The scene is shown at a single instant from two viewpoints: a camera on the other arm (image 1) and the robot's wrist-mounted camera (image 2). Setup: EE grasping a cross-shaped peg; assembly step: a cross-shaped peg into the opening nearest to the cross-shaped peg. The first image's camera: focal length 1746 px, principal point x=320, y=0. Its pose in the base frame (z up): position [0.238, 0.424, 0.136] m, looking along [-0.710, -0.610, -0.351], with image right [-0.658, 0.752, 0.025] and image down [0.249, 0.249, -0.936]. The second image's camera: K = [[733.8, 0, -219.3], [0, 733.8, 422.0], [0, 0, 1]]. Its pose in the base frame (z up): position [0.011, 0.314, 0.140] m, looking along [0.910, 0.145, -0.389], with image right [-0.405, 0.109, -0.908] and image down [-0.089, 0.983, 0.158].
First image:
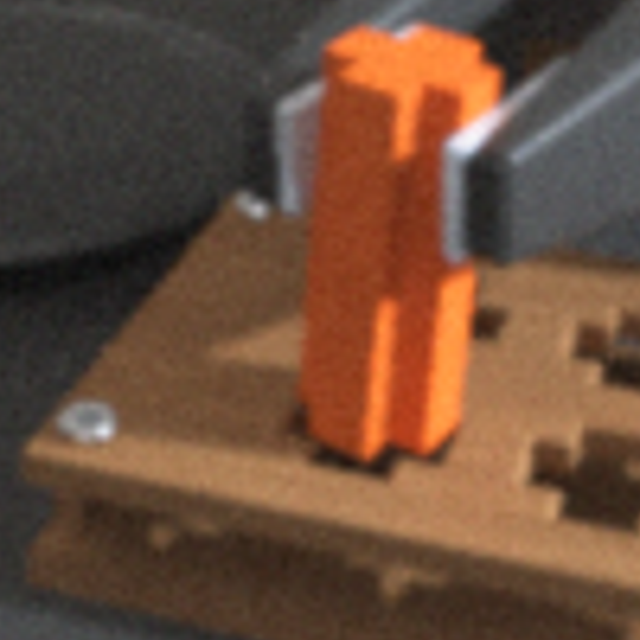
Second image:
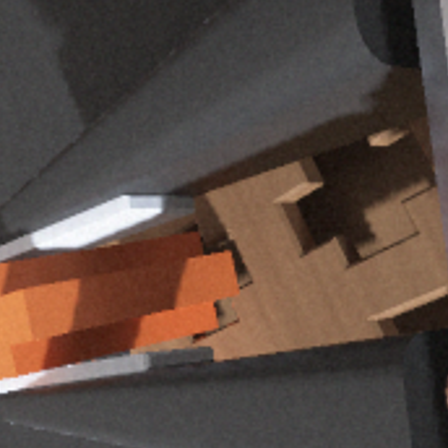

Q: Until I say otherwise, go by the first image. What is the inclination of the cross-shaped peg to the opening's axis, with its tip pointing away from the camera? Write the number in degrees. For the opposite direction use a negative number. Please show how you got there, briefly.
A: If it were straight, the cross-shaped peg would be seen about 56° from end-on
It's seen about 55° from end-on
Its tail end leans 56 - 55 = 1° nearer to the camera, so its tip points further from the camera
Answer: 1
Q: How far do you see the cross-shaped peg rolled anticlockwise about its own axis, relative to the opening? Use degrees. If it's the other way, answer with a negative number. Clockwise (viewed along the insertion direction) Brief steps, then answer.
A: Across its tip, its midline runs from x=315, y=384 to x=440, y=438
Matched to the opening, that would run from x=307, y=393 to x=447, y=428
So it's rolled about 15° clockwise
Answer: -15
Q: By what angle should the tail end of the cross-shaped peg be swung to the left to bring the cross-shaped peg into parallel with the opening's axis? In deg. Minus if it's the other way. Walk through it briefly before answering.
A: Tip at x=376, y=410
30 mm back along its center line: x=398, y=183
If it were straight, that would be at x=386, y=178
The difference has a component of 12.7 px to the right
At about 9.09 px/mm, that's 12.7 / 9.09 = 1.4 mm
Its tail end leans asin(1.4 / 30) = 3° that way, so its tip points to the left
Answer: 3
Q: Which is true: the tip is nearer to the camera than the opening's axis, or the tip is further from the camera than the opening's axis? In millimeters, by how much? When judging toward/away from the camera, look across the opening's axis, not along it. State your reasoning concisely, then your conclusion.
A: The first image: tip at x=376, y=410, opening at x=371, y=425
The second image: tip at x=189, y=284, opening at x=192, y=283
Let g be the gap along the axis, d the offset away from the first image's camera, and s the offset to the right in the first image
s ≈ 0.5 mm
In the first image it looks 1.7 mm out along the axis: 0.83 g + 0.56 d = 1.7
In the second image it looks 0.5 mm out along the axis: 0.6 g - 0.64 d - 0.48 s = 0.5
Solving: g = 1.7 mm, d = 0.5 mm
Answer: further, 0.5 mm
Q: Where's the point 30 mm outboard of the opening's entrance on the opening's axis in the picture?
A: x=380, y=194
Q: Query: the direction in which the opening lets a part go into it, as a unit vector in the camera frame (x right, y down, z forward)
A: [-0.02, 0.94, 0.35]
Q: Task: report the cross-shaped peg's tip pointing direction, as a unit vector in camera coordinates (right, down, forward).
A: [-0.07, 0.92, 0.38]
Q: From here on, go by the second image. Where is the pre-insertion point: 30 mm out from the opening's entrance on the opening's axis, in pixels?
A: x=65, y=298
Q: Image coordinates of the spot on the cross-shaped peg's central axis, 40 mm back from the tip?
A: x=14, y=320
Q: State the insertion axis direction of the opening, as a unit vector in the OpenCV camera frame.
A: [0.91, -0.16, 0.39]
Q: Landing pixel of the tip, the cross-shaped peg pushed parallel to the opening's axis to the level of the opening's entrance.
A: x=196, y=283
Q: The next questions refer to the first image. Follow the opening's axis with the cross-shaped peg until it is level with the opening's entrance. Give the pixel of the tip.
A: x=375, y=423
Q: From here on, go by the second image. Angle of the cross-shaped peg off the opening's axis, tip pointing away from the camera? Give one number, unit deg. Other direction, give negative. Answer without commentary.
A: 0
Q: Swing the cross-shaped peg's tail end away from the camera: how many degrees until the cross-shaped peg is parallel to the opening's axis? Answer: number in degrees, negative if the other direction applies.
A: 0
